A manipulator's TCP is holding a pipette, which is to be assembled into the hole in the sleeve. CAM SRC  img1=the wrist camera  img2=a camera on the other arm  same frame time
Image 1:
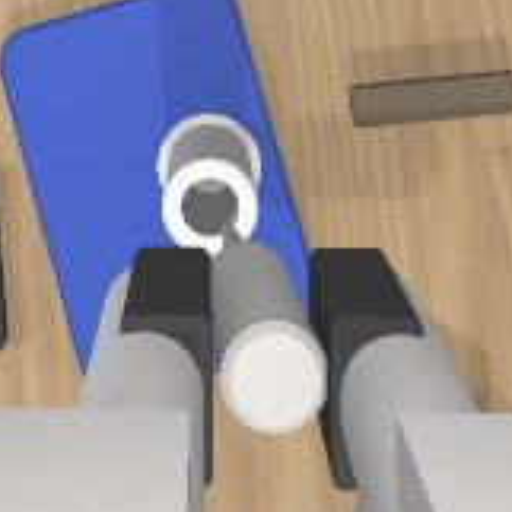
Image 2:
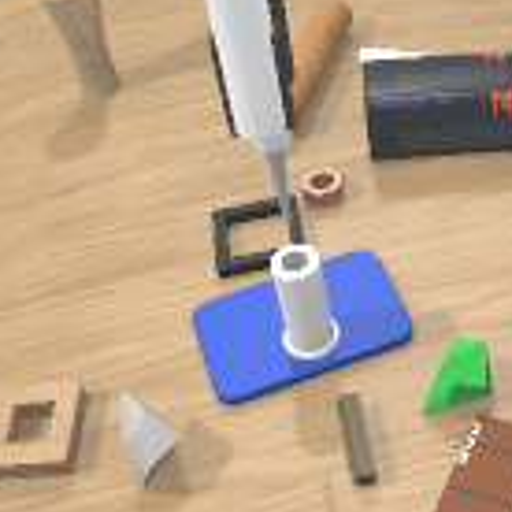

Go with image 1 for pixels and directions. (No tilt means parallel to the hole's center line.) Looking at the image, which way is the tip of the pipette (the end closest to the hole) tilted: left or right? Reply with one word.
left
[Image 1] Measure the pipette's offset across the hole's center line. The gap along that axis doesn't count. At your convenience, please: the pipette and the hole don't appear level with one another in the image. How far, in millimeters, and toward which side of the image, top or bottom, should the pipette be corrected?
Toward the bottom, 0.9 mm
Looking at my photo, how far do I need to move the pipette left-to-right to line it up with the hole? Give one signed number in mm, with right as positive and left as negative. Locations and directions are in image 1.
-2.7 mm
